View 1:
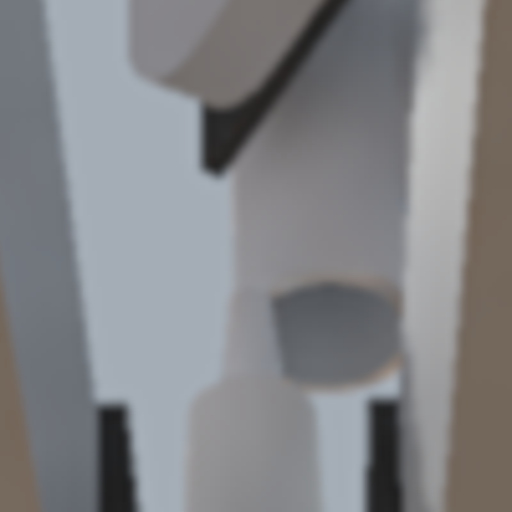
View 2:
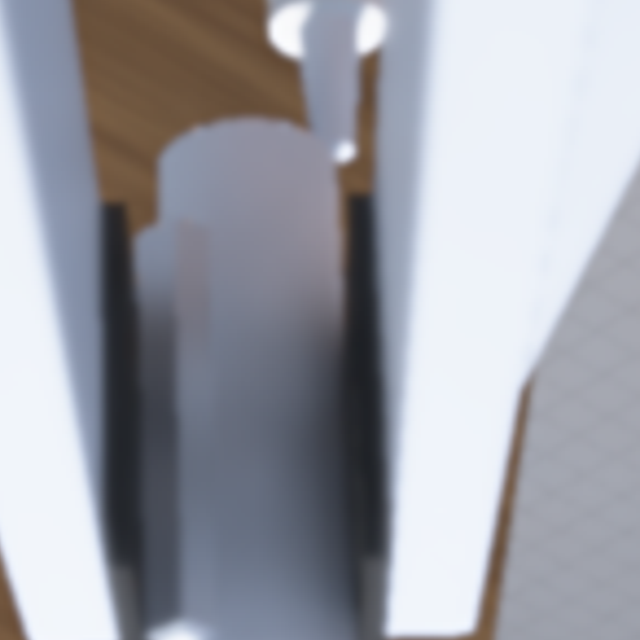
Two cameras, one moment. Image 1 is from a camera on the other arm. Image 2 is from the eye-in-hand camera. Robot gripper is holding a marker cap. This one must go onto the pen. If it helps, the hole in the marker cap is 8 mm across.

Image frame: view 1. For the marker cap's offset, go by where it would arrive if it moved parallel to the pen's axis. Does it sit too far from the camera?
Yes.
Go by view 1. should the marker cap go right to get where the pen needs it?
no
